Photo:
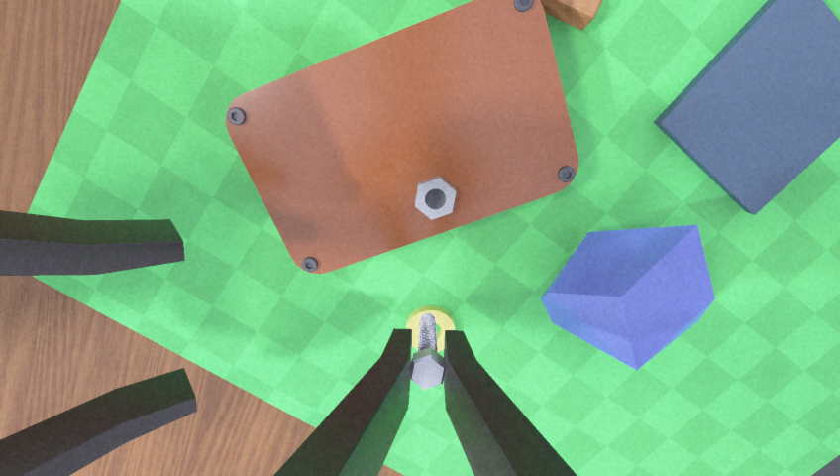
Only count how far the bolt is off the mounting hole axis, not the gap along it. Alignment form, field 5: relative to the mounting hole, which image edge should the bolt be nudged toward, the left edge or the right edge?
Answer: Right edge
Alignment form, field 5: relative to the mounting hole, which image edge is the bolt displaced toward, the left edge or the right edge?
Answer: Left edge
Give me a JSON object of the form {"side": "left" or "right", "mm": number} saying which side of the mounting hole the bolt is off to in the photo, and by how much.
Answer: {"side": "left", "mm": 7}
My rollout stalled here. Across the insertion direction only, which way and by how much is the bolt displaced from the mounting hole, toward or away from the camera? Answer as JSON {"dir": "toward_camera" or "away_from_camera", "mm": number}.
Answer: {"dir": "away_from_camera", "mm": 43}
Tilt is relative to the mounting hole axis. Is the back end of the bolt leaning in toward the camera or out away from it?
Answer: toward
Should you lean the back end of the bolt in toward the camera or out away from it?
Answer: away
